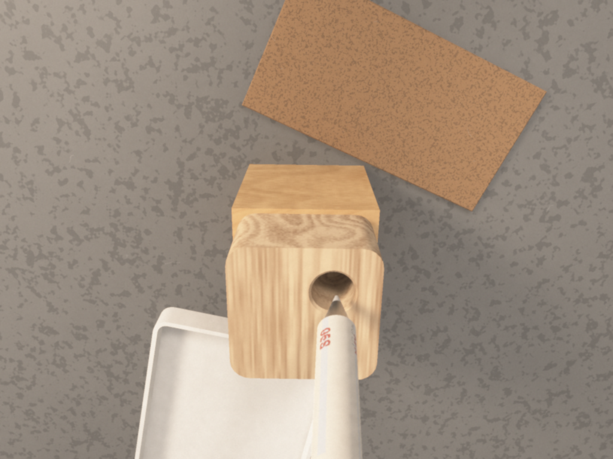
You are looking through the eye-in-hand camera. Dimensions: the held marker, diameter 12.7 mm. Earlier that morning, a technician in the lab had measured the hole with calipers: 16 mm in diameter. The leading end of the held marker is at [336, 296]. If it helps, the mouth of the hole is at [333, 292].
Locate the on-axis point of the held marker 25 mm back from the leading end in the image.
[336, 344]

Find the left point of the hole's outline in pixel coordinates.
[311, 294]

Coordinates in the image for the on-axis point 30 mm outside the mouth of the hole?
[337, 340]

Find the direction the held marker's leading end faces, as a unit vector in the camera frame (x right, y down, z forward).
[0.05, -0.48, 0.87]

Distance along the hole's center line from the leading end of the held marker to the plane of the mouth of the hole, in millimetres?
2 mm

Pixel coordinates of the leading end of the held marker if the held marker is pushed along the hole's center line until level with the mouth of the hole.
[336, 294]

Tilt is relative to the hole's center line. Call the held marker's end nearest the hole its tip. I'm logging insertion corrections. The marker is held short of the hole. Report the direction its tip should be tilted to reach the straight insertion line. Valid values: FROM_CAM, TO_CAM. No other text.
FROM_CAM

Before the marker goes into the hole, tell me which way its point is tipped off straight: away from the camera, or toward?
Toward

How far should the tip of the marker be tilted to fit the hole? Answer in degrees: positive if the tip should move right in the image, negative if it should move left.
-3°

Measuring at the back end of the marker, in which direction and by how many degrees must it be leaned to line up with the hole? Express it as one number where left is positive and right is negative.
-3°
